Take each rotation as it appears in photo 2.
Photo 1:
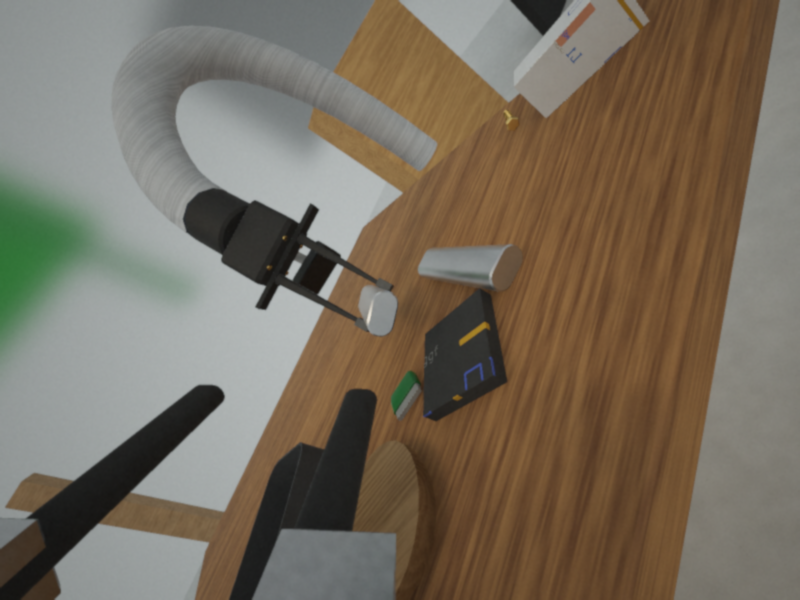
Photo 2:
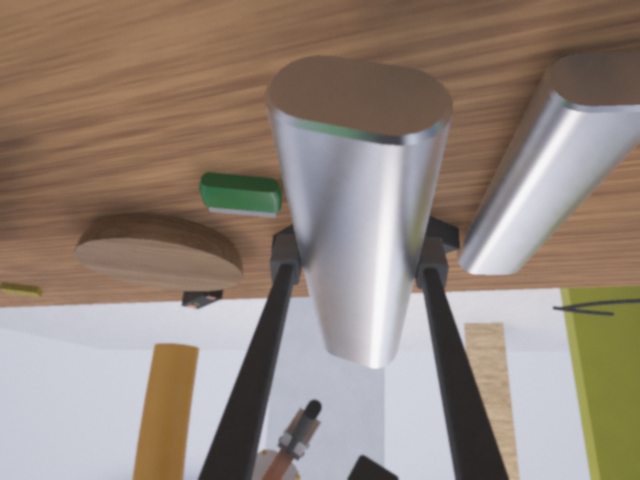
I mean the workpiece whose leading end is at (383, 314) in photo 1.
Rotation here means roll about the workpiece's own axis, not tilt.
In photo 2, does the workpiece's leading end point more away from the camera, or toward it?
away

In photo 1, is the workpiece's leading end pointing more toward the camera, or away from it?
toward

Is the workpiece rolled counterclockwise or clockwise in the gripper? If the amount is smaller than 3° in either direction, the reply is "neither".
clockwise
